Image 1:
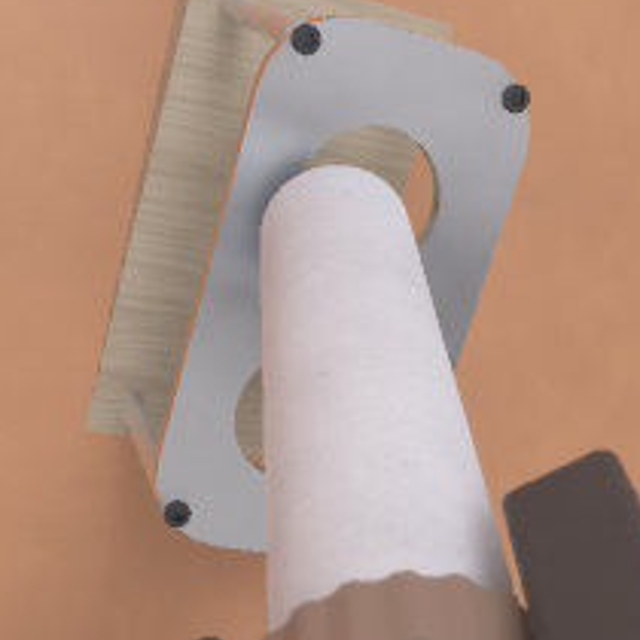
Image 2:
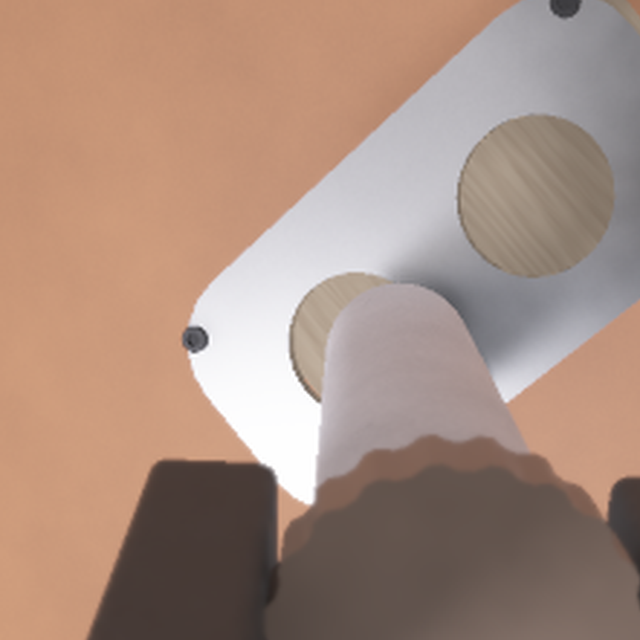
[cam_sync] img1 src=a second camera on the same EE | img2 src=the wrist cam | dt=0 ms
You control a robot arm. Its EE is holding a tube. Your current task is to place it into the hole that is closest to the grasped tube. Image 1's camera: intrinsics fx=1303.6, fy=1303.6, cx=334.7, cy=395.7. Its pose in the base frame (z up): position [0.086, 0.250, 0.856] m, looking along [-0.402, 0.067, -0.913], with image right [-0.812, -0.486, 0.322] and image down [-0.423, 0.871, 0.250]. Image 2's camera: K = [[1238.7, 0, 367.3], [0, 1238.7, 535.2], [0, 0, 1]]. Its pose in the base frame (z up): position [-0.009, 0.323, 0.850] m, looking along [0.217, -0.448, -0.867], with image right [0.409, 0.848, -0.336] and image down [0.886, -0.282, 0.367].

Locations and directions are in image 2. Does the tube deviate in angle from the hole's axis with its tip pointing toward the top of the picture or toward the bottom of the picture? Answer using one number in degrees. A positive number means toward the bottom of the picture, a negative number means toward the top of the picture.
-1
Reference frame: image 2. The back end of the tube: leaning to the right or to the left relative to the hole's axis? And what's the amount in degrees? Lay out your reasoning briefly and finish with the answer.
Tip at (398, 355)
50 mm back along its center line: (412, 429)
If it were straight, that would be at (314, 417)
The difference has a component of 95.0 px to the right
At about 7.34 px/mm, that's 95.0 / 7.34 = 12.9 mm
Its back end leans asin(12.9 / 50) = 15° that way, so its tip points to the left
Answer: 15° right
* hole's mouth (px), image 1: (368, 202)
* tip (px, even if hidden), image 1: (335, 235)
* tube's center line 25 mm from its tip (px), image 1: (344, 300)
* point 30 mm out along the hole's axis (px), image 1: (432, 250)
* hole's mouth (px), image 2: (358, 346)
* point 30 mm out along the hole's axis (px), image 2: (308, 378)
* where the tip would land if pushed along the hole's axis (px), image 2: (403, 351)
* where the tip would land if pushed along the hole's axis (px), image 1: (327, 228)
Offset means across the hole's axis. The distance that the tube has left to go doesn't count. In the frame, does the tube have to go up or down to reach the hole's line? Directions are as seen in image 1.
It has to go up in the frame.
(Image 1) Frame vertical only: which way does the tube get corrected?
Toward the top
